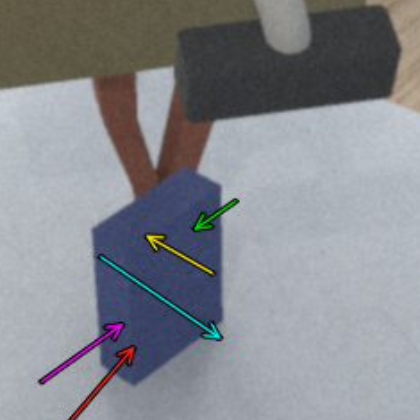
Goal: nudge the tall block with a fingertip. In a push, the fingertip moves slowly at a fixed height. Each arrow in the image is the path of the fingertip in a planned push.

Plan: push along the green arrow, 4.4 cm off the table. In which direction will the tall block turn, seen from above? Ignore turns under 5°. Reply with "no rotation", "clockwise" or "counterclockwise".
no rotation
